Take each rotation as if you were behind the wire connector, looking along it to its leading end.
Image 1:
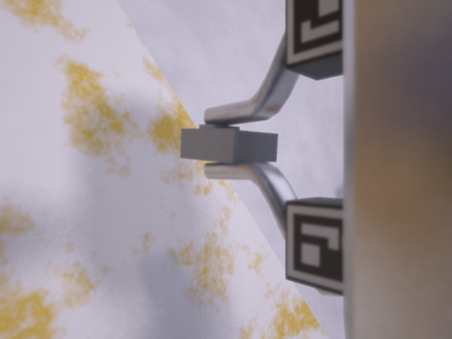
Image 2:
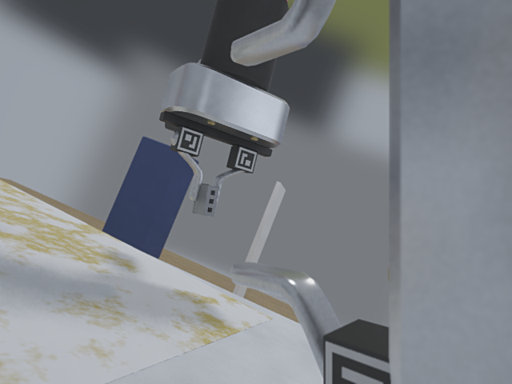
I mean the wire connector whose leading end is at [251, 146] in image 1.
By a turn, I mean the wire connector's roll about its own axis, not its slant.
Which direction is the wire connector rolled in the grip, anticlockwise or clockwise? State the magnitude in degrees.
5° clockwise
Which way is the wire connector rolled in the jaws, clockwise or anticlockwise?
clockwise
